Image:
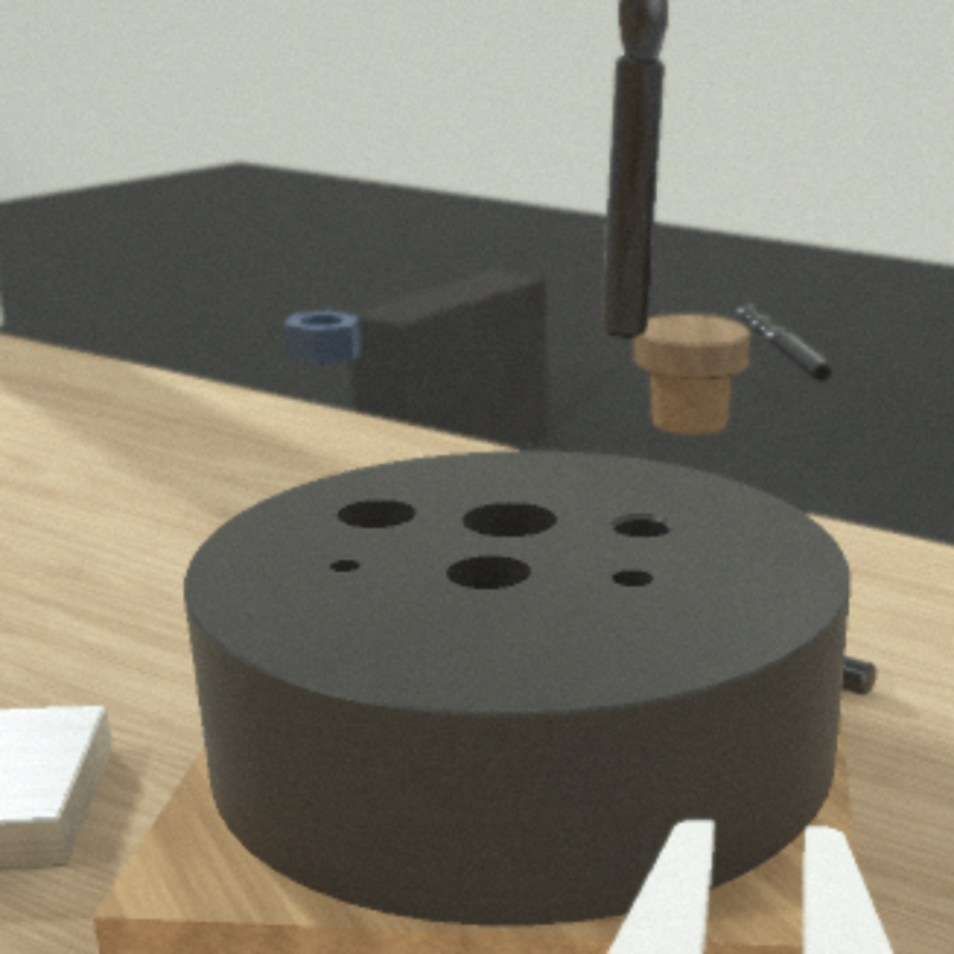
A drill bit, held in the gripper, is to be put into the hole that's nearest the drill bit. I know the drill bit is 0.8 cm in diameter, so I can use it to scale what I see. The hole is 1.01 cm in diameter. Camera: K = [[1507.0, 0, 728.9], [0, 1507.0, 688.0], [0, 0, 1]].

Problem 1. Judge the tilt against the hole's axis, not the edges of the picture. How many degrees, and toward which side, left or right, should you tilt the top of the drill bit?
3 degrees, left
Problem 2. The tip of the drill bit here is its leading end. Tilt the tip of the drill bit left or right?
Right
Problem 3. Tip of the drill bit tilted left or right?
Left
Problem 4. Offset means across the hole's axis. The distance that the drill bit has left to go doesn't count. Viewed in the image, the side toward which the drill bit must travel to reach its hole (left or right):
Right
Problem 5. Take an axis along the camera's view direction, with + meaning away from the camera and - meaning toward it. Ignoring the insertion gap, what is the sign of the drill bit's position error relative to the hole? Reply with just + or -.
+
